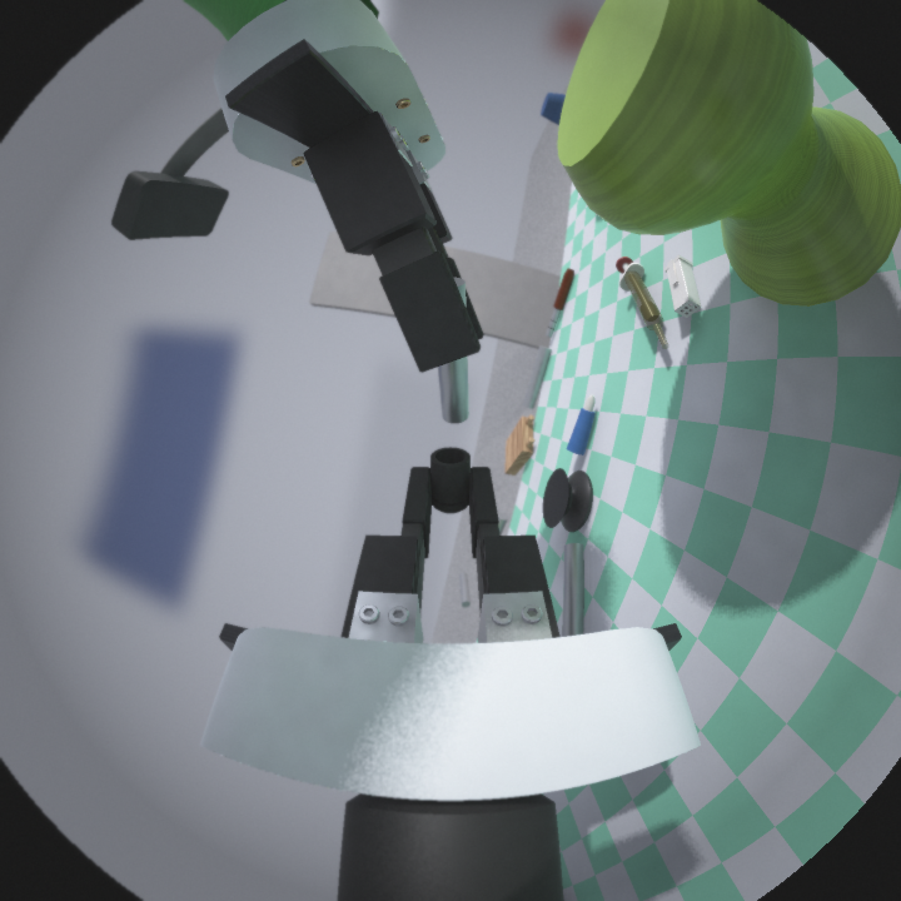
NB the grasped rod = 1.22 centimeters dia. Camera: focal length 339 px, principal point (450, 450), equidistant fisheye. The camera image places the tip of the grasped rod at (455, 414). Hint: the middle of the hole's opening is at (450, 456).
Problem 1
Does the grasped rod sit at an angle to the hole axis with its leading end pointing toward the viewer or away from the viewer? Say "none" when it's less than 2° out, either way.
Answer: Away
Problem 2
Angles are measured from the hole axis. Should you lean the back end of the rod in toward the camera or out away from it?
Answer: away
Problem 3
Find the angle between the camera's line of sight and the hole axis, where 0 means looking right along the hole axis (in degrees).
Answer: 61
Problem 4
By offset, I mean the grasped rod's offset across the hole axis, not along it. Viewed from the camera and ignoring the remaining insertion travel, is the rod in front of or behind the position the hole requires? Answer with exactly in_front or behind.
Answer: behind
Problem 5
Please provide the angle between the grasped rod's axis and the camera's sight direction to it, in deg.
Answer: 49
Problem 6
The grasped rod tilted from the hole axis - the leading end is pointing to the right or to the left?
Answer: Right
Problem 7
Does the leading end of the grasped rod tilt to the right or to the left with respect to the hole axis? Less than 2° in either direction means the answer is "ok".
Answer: Right
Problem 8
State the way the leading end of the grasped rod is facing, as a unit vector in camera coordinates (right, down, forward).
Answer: [0.05, 0.68, 0.73]
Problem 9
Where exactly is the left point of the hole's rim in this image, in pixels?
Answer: (435, 455)
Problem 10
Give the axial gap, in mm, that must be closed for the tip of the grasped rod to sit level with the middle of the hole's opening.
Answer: 13 mm
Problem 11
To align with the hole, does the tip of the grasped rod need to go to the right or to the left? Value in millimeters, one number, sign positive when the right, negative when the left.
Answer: -2
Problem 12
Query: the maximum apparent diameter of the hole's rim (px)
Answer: 30
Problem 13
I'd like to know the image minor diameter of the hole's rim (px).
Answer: 15
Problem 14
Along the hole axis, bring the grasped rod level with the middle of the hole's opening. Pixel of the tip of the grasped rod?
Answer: (455, 440)
